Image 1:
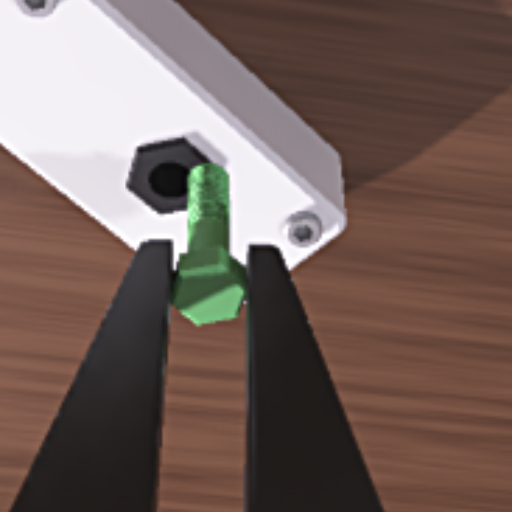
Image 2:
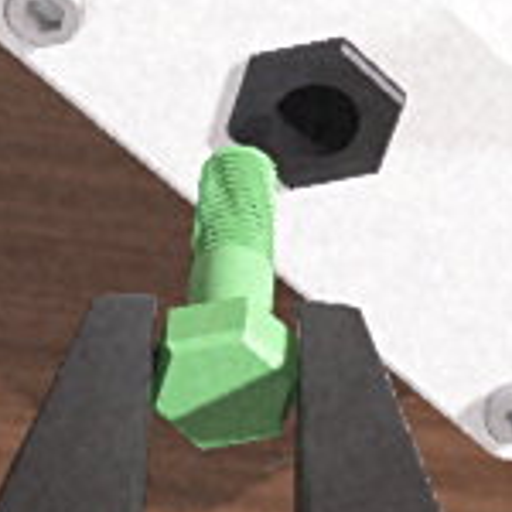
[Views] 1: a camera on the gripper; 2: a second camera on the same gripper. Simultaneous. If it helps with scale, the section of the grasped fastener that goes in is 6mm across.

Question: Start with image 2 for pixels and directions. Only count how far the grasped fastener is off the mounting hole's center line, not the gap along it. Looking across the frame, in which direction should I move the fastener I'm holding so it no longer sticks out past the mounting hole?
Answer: To the right.
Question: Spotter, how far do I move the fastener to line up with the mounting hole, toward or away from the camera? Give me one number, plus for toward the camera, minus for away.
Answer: +3 mm
